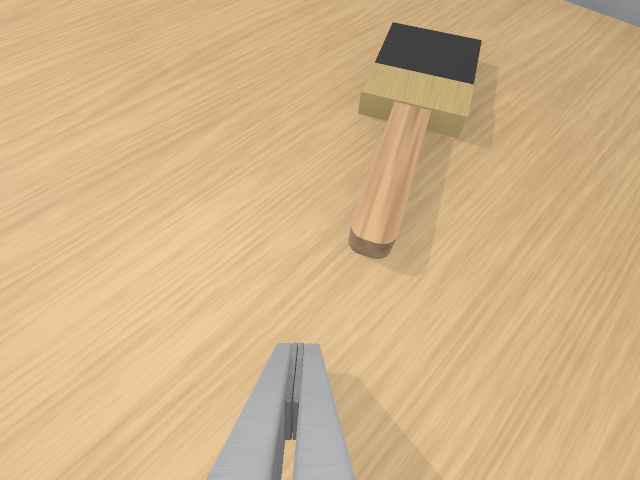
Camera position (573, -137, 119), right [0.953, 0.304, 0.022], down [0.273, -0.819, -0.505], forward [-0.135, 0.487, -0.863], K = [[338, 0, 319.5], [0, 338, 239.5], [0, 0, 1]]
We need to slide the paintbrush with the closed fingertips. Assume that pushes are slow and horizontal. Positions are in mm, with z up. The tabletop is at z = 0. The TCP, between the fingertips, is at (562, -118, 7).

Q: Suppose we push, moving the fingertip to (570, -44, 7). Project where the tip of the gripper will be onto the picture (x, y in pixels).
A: (373, 191)

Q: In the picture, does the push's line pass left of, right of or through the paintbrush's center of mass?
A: Through it

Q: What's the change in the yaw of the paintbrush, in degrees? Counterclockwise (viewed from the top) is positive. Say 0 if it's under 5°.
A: 0
